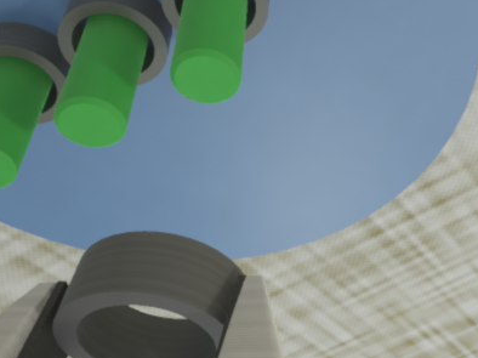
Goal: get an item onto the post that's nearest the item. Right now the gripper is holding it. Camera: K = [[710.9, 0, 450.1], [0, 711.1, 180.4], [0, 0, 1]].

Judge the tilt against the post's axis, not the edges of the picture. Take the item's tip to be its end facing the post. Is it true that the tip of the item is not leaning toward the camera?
No
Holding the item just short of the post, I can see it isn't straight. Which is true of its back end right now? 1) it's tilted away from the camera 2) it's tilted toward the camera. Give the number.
1
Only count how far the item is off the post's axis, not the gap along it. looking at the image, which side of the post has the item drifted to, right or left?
left
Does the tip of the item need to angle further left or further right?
Further left
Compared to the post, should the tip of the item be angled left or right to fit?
Left.
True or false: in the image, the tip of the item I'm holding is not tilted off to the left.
True
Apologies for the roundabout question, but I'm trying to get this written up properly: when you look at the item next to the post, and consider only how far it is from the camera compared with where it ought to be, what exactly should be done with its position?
Move it farther from the camera
